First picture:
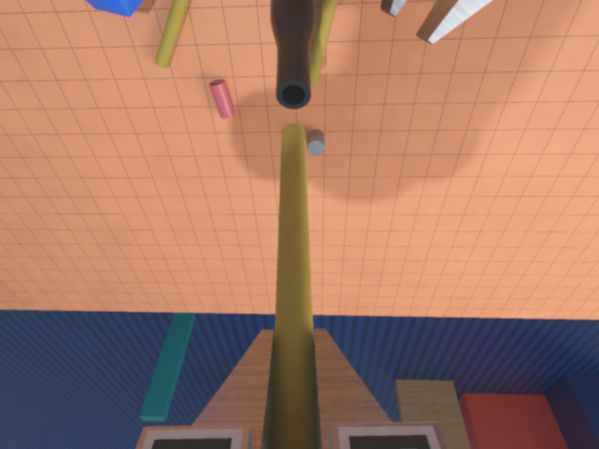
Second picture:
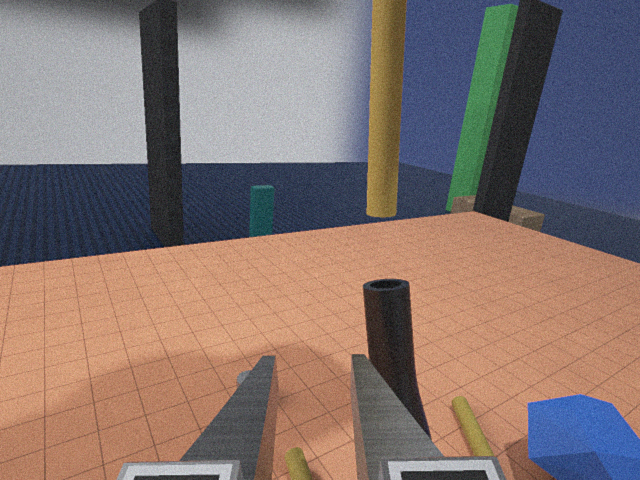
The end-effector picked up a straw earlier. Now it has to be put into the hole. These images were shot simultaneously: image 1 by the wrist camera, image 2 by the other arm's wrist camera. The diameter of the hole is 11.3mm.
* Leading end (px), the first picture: [293, 133]
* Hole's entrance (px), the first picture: [293, 95]
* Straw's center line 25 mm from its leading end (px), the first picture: [293, 170]
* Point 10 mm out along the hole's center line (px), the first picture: [293, 109]
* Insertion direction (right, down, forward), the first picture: [-0.01, -0.86, 0.52]
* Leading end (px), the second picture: [381, 213]
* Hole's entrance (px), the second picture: [385, 284]
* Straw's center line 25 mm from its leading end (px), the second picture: [384, 140]
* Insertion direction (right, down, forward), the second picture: [0.10, 0.99, 0.13]
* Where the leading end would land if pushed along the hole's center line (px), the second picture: [386, 284]
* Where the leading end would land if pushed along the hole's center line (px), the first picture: [293, 94]

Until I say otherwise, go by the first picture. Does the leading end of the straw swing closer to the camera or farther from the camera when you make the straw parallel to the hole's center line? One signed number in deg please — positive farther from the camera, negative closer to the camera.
-10

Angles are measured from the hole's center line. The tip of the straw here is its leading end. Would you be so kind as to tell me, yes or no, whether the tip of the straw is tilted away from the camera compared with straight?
Yes
